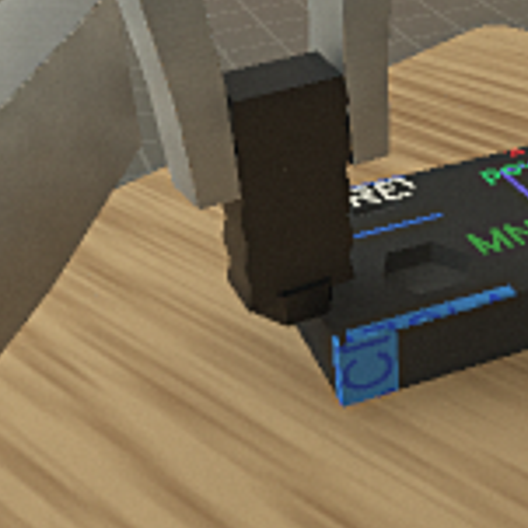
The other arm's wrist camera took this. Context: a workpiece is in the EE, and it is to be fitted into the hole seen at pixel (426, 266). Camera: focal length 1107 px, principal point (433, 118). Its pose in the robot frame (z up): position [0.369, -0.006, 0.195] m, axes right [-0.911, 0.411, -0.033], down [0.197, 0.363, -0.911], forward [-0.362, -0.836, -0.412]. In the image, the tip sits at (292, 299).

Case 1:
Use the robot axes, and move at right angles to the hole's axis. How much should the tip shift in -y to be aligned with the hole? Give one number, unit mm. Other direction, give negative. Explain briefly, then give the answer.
Move right ≈ 34.2 mm, along [-0.95, 0.32, 0.00]
Move away from the camera ≈ 13.4 mm, along [-0.32, -0.95, 0.00]
y: 34.2 × 0.32 + 13.4 × -0.95 = -1.8 mm
=> 1.8
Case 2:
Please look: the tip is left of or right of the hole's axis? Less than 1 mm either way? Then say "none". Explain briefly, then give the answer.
Tip at (292, 299), hole at (426, 266)
Gap along the axis ≈ 2.2 mm
Pushed straight in, it lands at (293, 306)
Its miss has a component of 135.2 px left
Scale that way ≈ 3.95 px/mm
Offset = 135.2 / 3.95 = 34.2 mm
=> left
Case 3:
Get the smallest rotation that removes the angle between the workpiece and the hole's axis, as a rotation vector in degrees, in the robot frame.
[5, 0, 0]
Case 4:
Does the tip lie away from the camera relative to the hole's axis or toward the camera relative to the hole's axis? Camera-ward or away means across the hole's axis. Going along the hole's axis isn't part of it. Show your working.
Tip at (292, 299), hole at (426, 266)
Gap along the axis ≈ 2.2 mm
Pushed straight in, it lands at (293, 306)
Its miss has a component of 28.9 px toward the camera
Scale that way ≈ 2.15 px/mm
Offset = 28.9 / 2.15 = 13.4 mm
=> toward
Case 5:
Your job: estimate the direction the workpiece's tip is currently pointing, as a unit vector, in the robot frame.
[0.00, -0.09, -1.00]
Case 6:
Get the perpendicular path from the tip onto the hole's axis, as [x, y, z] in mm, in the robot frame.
[-36.7, -1.7, 0.0]
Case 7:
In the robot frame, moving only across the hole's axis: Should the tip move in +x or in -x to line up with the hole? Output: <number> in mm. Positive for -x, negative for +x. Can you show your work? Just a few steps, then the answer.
Move right ≈ 34.2 mm, along [-0.95, 0.32, 0.00]
Move away from the camera ≈ 13.4 mm, along [-0.32, -0.95, 0.00]
x: 34.2 × -0.95 + 13.4 × -0.32 = -36.8 mm
=> 36.8
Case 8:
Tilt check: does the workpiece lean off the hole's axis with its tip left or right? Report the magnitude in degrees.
left, 2 degrees
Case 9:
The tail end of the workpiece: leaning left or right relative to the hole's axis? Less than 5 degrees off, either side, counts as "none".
none
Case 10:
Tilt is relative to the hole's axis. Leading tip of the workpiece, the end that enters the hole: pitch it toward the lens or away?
Toward the lens
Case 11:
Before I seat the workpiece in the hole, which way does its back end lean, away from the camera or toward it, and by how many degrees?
Toward the camera, by 5 degrees.
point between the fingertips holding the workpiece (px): (283, 170)
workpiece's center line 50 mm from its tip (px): (280, 122)
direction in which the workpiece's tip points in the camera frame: [-0.01, 0.87, 0.49]
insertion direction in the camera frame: [0.03, 0.91, 0.41]
